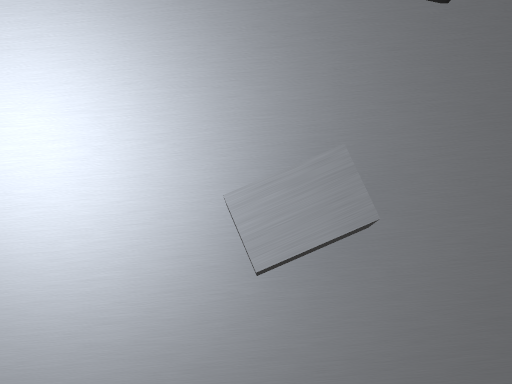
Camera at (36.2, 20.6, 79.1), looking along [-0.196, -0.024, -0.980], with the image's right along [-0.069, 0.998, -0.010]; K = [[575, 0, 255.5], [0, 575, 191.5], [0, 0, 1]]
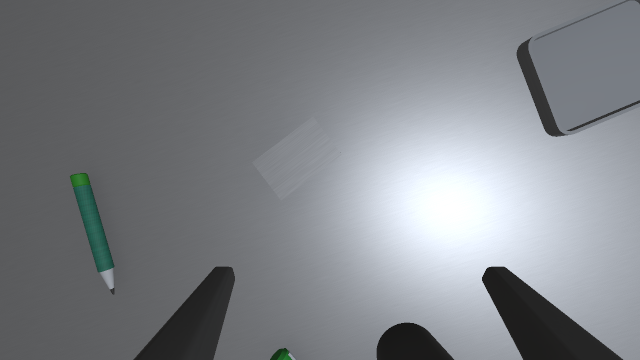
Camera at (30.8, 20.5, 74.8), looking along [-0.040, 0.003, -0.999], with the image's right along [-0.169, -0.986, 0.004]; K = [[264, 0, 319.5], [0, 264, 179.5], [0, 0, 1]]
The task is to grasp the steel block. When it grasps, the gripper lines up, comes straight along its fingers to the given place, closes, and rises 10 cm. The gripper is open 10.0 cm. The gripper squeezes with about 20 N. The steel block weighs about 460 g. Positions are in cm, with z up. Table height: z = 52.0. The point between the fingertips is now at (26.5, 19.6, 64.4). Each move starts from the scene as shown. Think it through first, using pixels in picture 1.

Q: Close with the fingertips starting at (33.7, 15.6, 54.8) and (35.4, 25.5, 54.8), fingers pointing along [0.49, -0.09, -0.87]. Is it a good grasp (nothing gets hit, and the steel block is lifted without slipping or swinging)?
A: Open fingertips: (149, 237) and (380, 294)
Their height above the table: 2.8 cm
Way in: clear.
The fingers overlap it by 0.3 cm from their tips.
They meet a corner or a slope.
That's too steep for friction to hold.
Answer: No

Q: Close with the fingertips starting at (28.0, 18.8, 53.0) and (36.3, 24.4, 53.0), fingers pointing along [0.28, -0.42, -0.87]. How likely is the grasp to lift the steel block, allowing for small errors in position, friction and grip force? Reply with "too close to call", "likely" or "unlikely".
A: Open fingertips: (236, 128) and (346, 315)
Their height above the table: 1.0 cm
Way in: clear.
The fingers overlap it by 2.4 cm from their tips.
Width at the pads: 3.8 cm
Once gripped, the pads press on it about 5° from head-on.
Weight: about 460 g
Center of mass: (299, 212)
The pads can hold that.
Answer: likely

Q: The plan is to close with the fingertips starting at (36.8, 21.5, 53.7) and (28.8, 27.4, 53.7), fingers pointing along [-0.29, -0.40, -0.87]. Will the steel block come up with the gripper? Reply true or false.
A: Open fingertips: (282, 323) and (422, 151)
Their height above the table: 1.7 cm
Way in: clear.
The fingers overlap it by 1.2 cm from their tips.
They meet a corner or a slope.
That's too steep for friction to hold.
Answer: false
